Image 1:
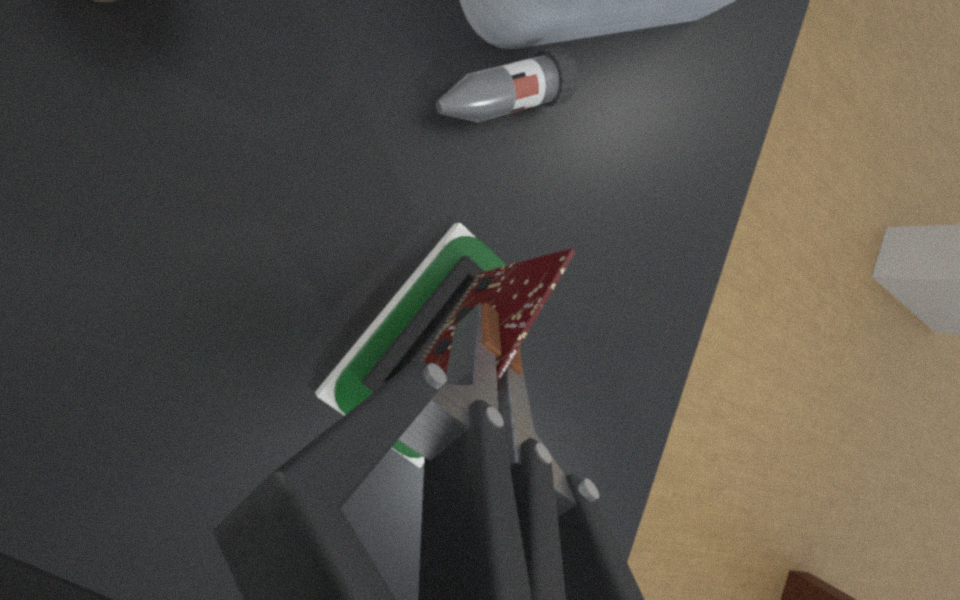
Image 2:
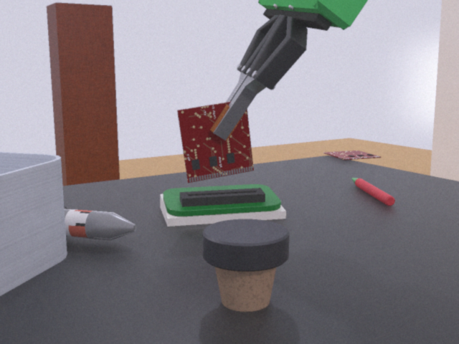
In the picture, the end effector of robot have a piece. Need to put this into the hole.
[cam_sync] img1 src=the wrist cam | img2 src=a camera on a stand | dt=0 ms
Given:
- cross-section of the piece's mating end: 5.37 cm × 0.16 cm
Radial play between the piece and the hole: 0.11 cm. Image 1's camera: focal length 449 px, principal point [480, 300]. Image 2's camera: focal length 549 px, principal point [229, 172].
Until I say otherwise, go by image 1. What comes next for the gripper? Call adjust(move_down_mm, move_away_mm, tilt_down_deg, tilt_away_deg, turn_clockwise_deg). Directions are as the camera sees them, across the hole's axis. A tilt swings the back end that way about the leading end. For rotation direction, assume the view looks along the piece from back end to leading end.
adjust(1.4, -0.4, 7, -4, 2)
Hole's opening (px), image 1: [431, 328]
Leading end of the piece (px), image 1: [443, 328]
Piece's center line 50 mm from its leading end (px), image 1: [513, 325]
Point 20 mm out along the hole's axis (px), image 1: [446, 332]
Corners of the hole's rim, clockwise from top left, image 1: [468, 273], [475, 279], [391, 387], [383, 381]
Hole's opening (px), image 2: [222, 193]
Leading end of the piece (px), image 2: [221, 176]
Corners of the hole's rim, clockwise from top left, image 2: [187, 194], [255, 190], [257, 191], [188, 195]
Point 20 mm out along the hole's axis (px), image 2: [223, 169]
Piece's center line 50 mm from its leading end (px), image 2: [213, 114]
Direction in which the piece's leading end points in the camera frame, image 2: [0.11, 0.94, 0.31]
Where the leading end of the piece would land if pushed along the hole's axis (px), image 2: [220, 193]
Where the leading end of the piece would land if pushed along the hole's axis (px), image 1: [433, 325]
